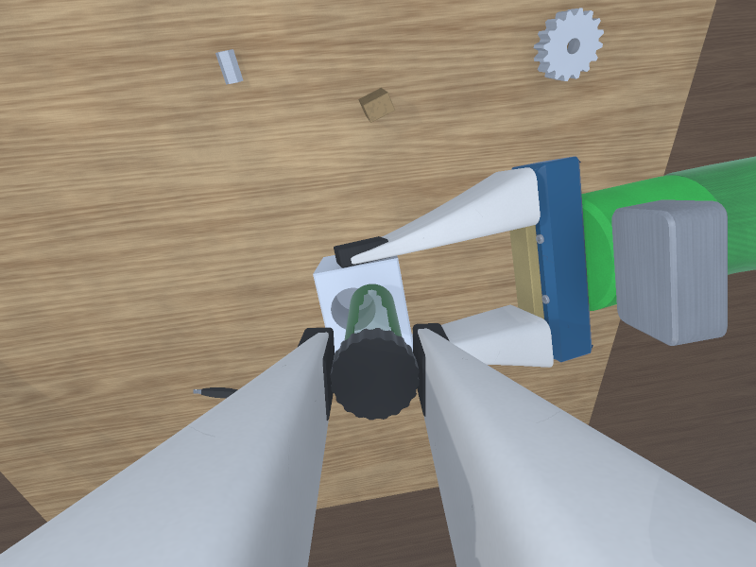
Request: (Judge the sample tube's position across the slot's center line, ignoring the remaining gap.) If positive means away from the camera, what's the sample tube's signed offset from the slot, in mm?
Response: -5.4 mm
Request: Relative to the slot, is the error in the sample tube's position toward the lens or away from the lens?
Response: Toward the lens
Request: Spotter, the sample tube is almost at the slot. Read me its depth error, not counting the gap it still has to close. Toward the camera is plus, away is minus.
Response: +5.4 mm
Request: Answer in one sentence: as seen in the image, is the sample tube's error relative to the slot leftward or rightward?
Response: Its error is rightward.
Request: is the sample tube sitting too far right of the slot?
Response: yes
